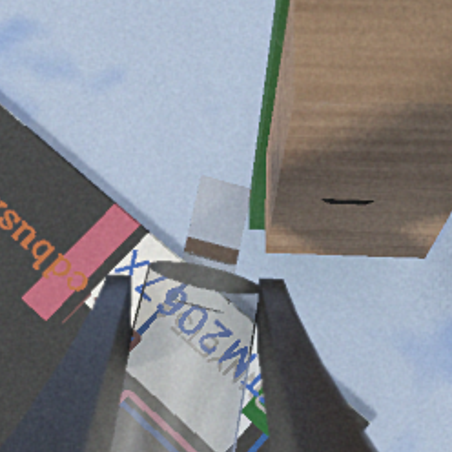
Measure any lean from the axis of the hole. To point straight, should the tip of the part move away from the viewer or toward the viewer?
away
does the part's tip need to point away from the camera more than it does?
yes
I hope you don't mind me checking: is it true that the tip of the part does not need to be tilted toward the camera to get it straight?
Yes
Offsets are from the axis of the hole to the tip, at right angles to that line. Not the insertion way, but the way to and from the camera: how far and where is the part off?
11.8 mm too close to the camera
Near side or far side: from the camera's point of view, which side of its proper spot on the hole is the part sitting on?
Near side
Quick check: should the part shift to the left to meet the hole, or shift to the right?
It should shift to the right.
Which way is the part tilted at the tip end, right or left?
Right
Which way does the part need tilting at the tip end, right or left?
Left
